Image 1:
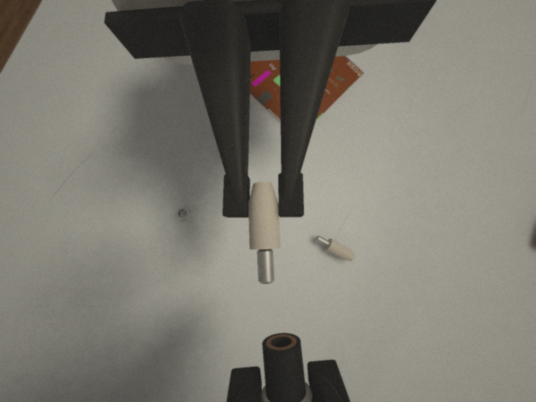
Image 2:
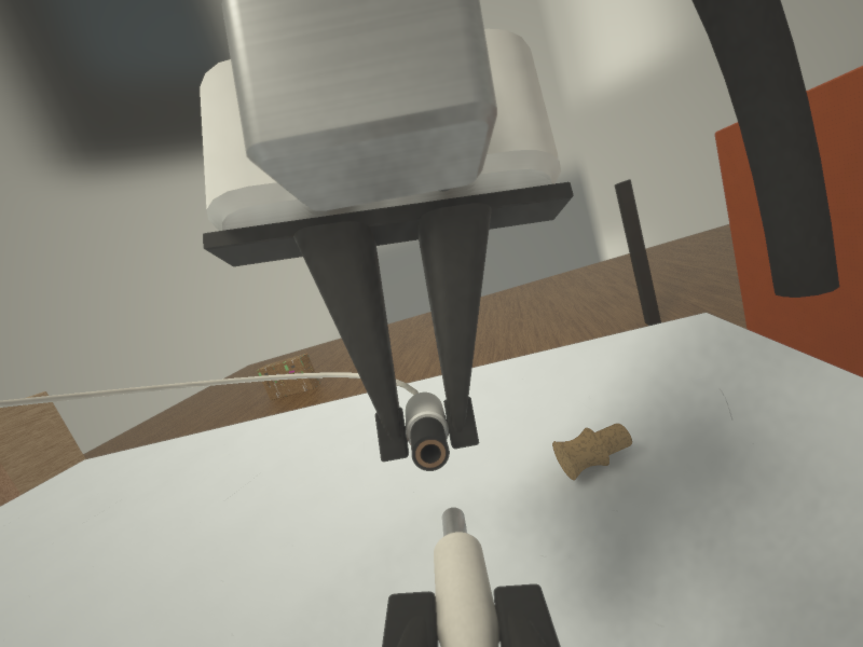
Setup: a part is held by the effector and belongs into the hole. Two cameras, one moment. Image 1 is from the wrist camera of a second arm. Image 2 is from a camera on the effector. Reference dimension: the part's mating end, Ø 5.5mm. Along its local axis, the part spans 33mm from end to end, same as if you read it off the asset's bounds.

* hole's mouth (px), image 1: [281, 341]
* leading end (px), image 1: [266, 282]
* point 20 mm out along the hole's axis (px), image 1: [274, 266]
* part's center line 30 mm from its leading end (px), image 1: [262, 193]
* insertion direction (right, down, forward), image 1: [0.09, 0.98, -0.17]
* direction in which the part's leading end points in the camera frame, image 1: [0.04, 0.98, -0.19]
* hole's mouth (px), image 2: [430, 453]
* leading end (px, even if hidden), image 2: [452, 514]
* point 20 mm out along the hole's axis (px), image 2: [437, 503]
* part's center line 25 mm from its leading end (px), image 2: [467, 623]
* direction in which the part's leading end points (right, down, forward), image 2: [-0.03, -0.19, 0.98]
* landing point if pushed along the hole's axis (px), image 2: [445, 479]
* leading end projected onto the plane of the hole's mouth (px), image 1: [270, 329]
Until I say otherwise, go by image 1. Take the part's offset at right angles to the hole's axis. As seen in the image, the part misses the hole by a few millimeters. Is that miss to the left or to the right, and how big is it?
To the left, 2.9 mm
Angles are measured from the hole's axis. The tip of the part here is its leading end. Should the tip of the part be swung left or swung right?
It should be swung right.
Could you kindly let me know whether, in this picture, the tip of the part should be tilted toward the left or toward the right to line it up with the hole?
The tip should be tilted toward the right.
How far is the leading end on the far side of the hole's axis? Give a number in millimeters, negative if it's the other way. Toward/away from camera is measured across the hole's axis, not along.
+8.7
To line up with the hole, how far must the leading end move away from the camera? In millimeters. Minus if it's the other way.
-8.7
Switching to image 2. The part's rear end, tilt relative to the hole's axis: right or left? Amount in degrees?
left, 3 degrees
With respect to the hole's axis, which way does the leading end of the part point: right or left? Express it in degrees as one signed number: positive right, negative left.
+3
